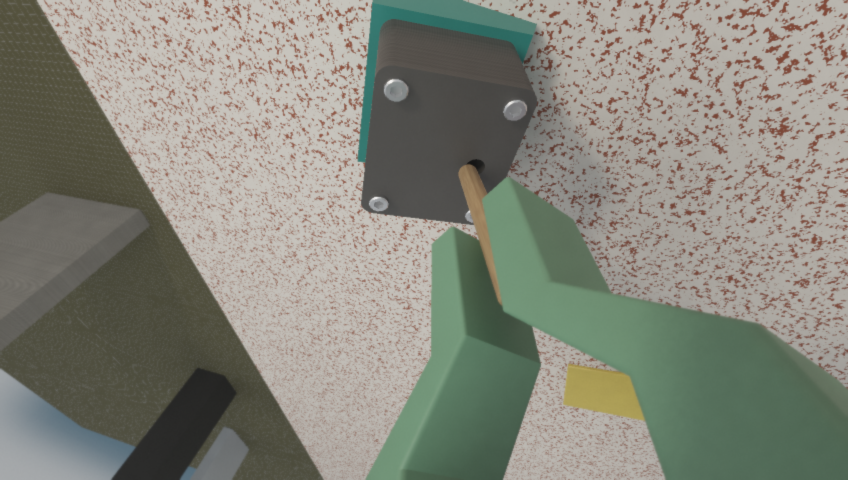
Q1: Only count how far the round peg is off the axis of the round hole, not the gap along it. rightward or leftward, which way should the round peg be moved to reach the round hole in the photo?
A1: rightward

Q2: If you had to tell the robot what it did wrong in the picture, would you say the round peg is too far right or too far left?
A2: I'd say it's too far left.

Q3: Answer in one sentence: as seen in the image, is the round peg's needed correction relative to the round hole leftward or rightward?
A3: Its needed correction is rightward.

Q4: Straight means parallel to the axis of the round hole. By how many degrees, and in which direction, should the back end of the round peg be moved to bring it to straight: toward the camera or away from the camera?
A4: 18°, away from the camera

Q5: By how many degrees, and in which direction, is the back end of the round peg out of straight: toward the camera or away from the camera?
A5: 18°, toward the camera

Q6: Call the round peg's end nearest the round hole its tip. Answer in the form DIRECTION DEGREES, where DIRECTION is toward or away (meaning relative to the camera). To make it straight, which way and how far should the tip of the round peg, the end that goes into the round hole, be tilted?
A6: toward 18

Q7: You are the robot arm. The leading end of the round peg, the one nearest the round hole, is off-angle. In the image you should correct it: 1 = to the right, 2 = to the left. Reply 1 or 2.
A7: 1
